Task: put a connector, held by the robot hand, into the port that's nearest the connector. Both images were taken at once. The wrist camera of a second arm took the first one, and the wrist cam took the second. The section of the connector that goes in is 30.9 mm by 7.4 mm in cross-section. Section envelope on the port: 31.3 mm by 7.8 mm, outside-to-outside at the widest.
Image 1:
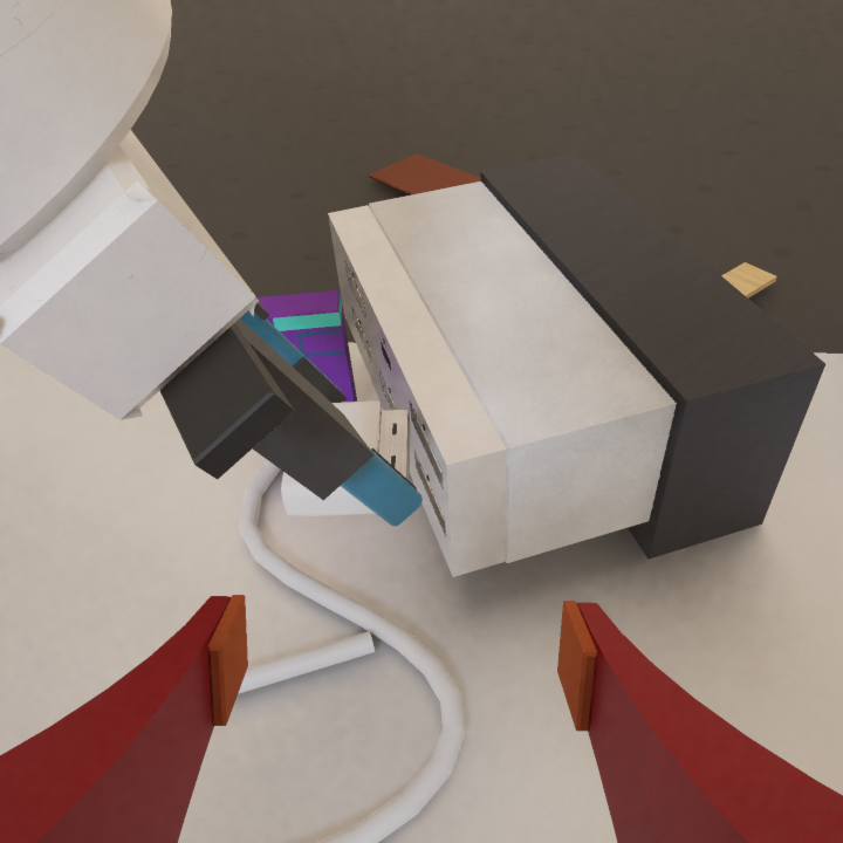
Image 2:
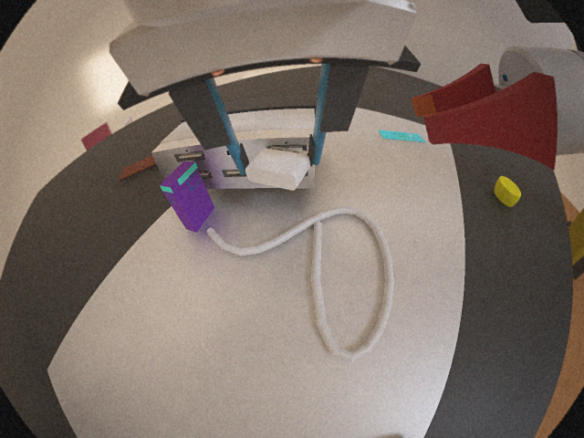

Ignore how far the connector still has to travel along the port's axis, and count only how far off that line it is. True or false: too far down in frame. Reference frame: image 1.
True
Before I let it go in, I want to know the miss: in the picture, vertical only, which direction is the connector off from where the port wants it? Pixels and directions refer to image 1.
Down
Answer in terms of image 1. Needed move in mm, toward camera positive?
-3.3 mm
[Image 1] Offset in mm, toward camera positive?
3.3 mm
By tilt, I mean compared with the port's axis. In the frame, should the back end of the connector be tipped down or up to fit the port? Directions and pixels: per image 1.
down
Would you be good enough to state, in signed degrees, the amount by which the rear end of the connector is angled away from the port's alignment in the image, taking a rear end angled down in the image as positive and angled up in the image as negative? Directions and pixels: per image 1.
-12°
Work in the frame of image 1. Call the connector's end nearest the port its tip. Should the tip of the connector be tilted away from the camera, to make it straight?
Yes
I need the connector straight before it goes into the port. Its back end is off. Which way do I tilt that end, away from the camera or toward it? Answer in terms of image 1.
Toward the camera.
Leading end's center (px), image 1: (408, 453)
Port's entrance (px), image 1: (425, 443)
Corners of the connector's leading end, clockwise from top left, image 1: (408, 408), (410, 426), (408, 501), (406, 484)
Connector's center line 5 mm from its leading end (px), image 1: (391, 454)
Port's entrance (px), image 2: (286, 150)
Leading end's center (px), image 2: (290, 152)
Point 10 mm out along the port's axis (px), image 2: (285, 156)
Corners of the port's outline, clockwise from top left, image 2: (266, 146), (306, 145), (306, 154), (268, 154)
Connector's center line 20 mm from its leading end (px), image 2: (278, 166)
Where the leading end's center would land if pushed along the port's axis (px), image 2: (291, 148)
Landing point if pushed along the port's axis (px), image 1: (428, 448)
